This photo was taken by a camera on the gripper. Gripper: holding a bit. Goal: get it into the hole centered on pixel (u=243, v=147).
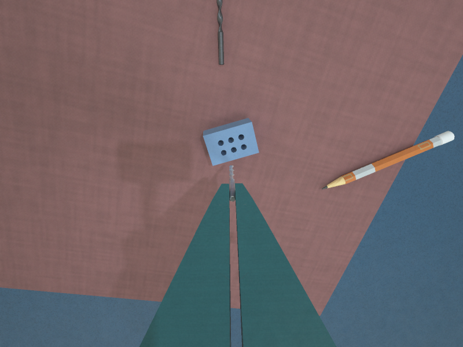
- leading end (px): (231, 166)
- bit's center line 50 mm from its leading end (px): (232, 191)
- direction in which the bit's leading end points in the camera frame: [-0.02, -0.37, 0.93]
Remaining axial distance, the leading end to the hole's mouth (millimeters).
Unclear at this size: probably 1 to 23 mm. A closer look would settle it.
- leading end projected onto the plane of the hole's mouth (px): (230, 162)
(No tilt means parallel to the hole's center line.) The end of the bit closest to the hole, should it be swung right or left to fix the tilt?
It should be swung left.
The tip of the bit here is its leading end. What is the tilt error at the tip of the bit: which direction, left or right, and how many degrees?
Right, 4°
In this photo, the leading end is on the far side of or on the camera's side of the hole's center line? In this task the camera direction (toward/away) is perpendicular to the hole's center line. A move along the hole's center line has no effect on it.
far side
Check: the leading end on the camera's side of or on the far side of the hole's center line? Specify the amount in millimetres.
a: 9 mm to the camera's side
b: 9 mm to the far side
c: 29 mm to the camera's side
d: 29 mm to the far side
b
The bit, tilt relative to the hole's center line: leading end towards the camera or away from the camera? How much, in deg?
away, 3°
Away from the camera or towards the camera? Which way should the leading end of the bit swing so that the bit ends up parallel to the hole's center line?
towards
